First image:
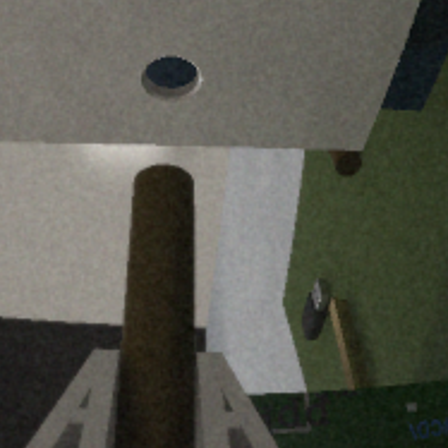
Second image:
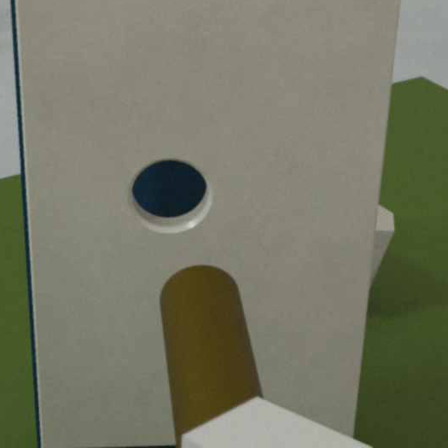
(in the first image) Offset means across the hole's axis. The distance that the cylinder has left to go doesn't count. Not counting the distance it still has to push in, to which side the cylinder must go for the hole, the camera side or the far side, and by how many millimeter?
To the far side, 3.2 mm.
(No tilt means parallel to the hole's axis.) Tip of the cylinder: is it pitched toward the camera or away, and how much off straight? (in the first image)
Away, 2°
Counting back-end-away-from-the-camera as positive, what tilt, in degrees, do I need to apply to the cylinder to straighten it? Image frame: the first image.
2 degrees
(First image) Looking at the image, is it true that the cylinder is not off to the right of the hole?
Yes
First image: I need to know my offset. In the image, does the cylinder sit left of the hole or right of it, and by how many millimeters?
Left of it, 1.3 mm
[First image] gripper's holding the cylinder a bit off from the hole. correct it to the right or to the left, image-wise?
to the right
